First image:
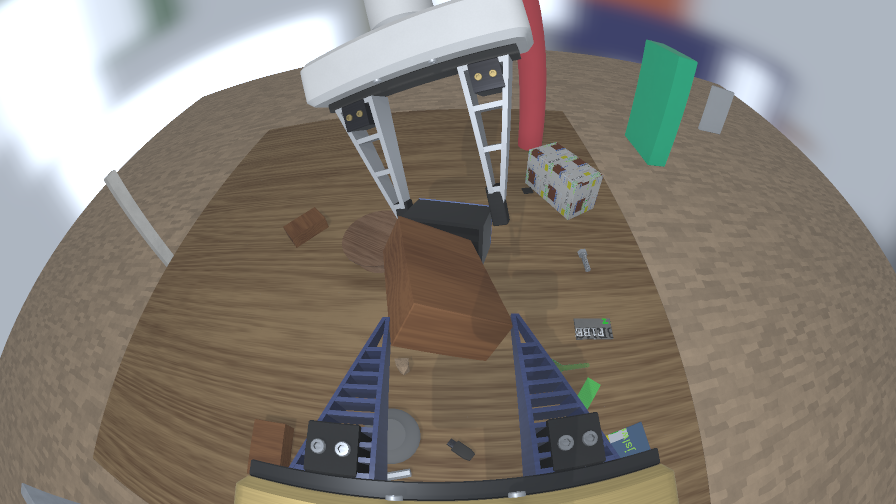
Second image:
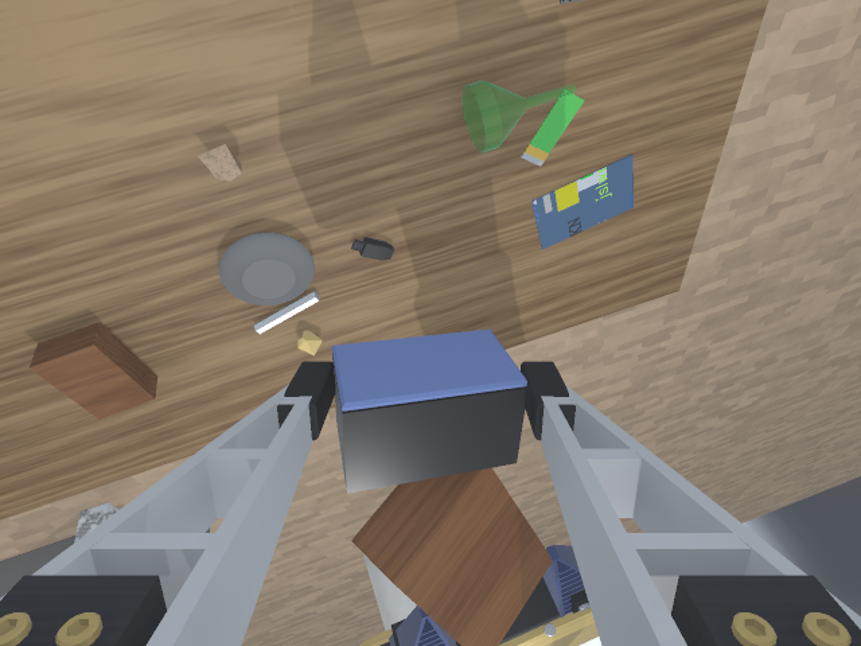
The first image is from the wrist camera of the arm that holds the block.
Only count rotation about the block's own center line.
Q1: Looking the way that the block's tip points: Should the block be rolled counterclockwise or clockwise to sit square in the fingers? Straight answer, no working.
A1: Counterclockwise
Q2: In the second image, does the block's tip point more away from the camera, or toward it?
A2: Toward
